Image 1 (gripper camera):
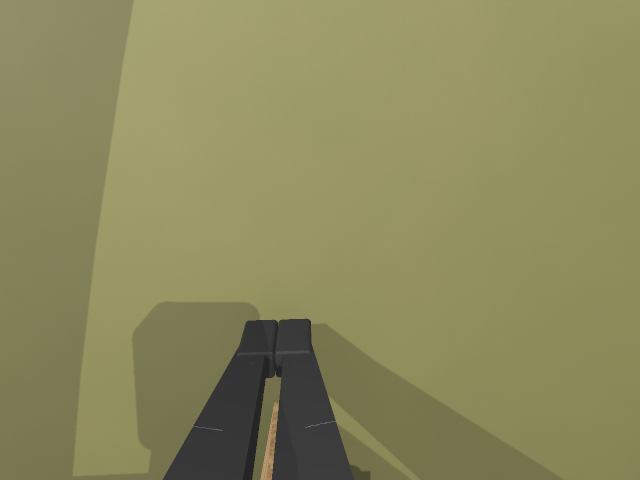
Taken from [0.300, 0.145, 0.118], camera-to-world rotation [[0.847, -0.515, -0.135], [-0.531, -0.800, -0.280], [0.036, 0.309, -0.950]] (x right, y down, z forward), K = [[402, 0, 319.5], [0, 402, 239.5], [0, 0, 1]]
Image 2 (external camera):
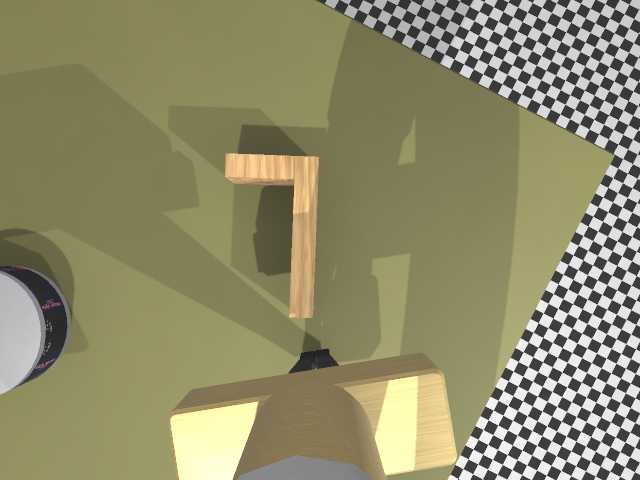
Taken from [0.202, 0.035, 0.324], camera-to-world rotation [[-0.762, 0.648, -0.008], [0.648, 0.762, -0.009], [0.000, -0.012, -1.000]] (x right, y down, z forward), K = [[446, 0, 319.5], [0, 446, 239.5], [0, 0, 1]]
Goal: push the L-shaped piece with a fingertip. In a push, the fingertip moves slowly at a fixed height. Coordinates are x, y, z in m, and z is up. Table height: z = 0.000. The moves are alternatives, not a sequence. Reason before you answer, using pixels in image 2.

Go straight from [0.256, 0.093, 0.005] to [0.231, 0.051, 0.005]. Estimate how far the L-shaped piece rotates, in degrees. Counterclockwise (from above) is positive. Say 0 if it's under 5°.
Center of mass: [292, 217]
Path: [315, 356] to [304, 288]
The line of the push goes through the center of mass.
That leaves almost no lever to turn it.
Answer: 0

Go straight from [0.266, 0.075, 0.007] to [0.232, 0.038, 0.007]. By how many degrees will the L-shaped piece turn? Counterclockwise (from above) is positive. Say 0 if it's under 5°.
Center of mass: [292, 217]
Path: [288, 347] to [291, 276]
The line of the push goes through the center of mass.
That leaves almost no lever to turn it.
Answer: 0
